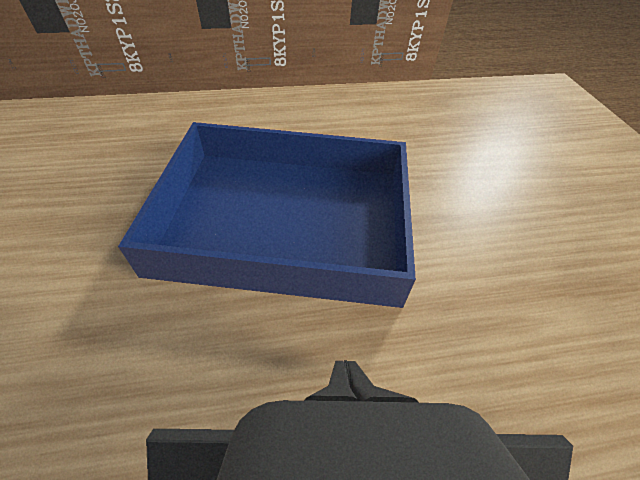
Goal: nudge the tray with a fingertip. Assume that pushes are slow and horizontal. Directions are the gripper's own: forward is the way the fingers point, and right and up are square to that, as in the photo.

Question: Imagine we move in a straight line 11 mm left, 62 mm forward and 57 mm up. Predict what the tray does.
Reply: It slides, and turns counterclockwise by about 10° (seen from above).

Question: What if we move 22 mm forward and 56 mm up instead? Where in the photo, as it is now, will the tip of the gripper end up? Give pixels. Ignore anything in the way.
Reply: (345, 247)

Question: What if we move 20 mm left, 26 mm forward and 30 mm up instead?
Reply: (305, 293)
